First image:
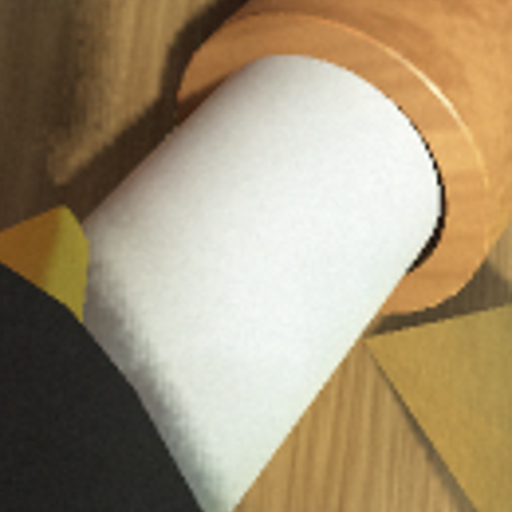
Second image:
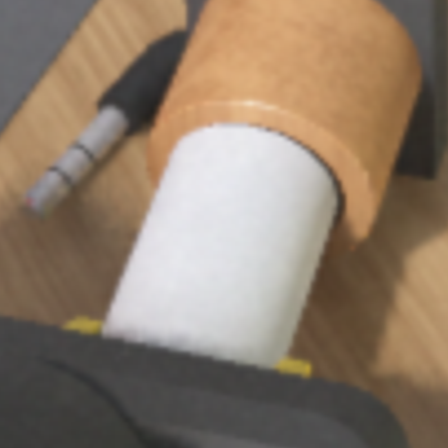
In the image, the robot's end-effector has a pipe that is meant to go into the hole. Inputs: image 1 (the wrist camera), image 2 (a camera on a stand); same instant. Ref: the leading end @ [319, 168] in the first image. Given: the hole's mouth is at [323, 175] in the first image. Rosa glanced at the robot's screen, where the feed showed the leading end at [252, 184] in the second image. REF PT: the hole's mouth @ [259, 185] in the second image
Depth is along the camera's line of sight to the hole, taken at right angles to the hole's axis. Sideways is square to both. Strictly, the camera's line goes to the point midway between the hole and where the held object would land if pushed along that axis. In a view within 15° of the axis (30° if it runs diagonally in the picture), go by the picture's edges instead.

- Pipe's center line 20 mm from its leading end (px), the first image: [239, 262]
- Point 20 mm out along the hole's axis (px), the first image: [242, 268]
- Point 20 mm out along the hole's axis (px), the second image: [229, 264]
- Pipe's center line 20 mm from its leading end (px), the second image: [223, 264]
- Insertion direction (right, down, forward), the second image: [0.25, -0.61, 0.75]
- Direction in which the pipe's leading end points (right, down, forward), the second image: [0.24, -0.62, 0.75]
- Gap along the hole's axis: 0.3 mm
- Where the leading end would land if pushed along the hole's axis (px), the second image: [253, 183]
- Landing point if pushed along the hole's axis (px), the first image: [321, 167]
